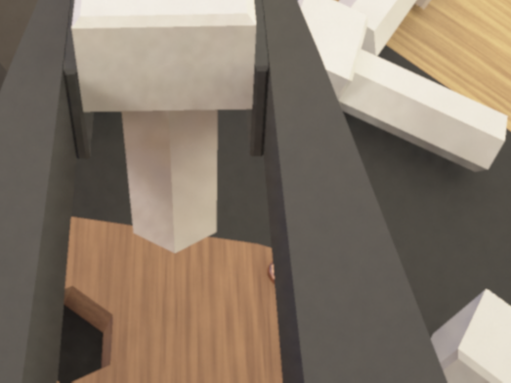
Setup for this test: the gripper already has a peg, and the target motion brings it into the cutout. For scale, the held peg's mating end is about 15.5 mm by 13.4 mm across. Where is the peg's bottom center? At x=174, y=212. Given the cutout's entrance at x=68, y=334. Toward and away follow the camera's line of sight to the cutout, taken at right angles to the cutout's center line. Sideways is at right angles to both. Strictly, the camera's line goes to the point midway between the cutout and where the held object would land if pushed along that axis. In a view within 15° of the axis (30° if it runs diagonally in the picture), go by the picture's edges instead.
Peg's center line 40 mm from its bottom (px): x=167, y=41
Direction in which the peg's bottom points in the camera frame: [0.03, 0.73, 0.69]
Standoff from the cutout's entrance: 19.9 mm
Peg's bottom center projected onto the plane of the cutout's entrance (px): x=145, y=265

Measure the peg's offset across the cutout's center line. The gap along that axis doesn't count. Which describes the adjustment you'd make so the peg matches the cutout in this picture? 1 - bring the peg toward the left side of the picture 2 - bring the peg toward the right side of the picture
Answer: 1

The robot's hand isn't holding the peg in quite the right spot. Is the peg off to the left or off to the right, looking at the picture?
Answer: It's off to the right.

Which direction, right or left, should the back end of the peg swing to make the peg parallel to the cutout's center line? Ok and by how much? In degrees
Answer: Right, 17°

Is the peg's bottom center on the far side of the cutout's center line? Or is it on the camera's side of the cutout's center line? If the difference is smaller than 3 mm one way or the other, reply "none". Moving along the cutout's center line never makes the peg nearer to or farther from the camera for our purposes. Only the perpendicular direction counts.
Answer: Far side

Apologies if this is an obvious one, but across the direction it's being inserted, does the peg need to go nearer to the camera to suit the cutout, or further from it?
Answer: nearer

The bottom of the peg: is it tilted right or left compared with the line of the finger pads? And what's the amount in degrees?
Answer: 0°
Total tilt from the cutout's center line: 17°
